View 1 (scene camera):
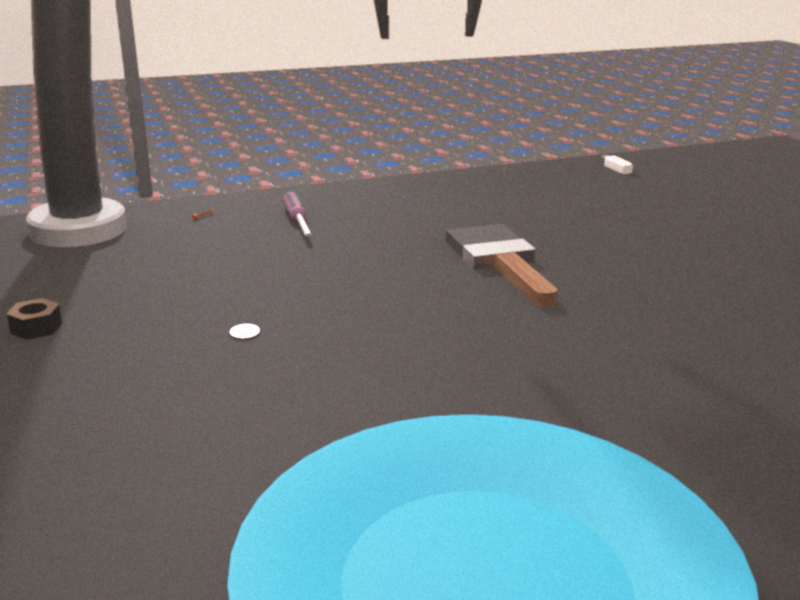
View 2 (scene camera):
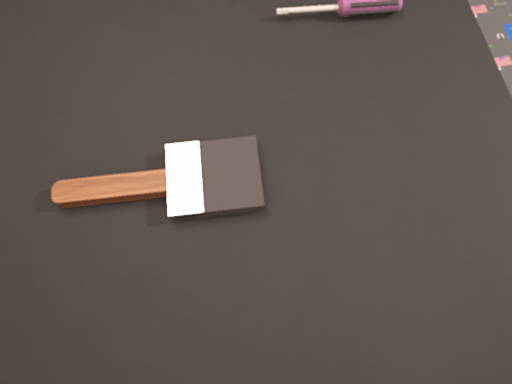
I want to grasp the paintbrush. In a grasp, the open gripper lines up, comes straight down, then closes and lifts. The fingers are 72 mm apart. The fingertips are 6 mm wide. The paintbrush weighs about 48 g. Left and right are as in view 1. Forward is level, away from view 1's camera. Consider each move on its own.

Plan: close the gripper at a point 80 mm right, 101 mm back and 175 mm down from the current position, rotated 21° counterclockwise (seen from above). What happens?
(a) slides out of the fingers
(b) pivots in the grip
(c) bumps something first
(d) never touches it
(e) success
e

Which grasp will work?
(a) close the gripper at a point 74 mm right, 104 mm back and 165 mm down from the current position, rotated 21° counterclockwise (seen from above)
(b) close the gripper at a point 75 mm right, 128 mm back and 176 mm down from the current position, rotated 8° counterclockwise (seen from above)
(b)

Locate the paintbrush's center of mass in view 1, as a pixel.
(500, 255)

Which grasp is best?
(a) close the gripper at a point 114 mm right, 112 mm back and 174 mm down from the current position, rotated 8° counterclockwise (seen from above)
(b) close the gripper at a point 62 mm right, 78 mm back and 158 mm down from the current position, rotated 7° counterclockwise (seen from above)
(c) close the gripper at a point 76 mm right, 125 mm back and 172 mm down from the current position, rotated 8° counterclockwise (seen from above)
(c)

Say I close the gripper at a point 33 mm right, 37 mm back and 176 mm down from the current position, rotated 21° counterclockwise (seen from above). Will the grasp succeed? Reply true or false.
false

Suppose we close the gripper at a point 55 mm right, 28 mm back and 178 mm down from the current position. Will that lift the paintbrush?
No.
